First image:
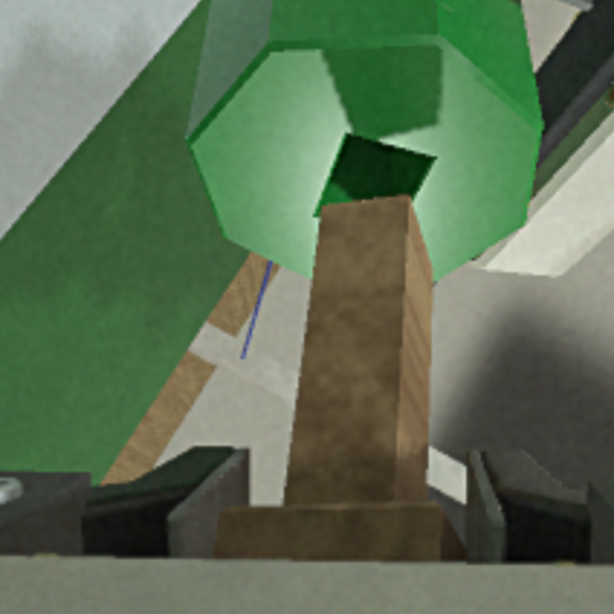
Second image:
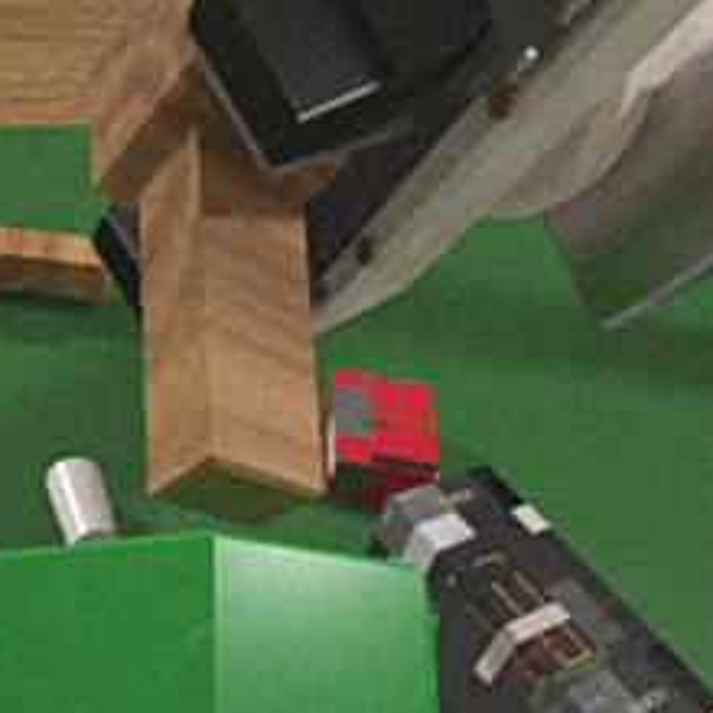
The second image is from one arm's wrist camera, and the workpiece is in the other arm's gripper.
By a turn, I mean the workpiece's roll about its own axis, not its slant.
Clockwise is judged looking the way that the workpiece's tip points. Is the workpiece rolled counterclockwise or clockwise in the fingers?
counterclockwise
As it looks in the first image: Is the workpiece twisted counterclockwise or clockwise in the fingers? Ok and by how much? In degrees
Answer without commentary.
13 deg counterclockwise
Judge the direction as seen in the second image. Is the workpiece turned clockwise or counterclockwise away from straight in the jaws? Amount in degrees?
13 deg clockwise
